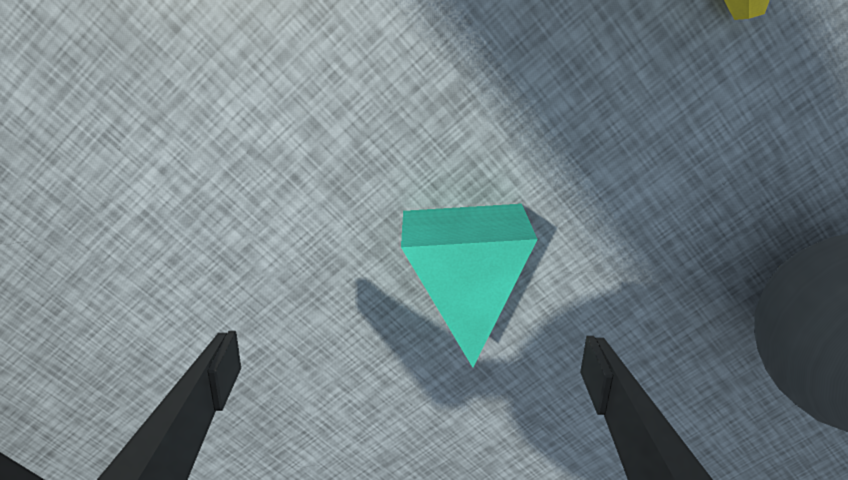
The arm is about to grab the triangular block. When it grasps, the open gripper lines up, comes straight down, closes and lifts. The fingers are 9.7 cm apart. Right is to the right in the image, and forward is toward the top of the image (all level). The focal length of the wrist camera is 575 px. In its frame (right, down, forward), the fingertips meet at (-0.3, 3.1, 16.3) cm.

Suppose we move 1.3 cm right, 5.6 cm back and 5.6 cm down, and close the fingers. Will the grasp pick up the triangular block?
No

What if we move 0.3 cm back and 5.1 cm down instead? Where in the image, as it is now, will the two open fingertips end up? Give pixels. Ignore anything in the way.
(280, 273) and (545, 277)

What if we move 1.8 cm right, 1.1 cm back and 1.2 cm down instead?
(314, 355) and (626, 359)

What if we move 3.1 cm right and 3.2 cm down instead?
(360, 290) and (649, 294)

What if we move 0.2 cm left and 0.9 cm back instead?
(238, 375) and (573, 379)

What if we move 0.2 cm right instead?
(245, 349) and (588, 353)

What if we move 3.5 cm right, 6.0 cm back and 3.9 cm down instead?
(379, 414) and (628, 417)
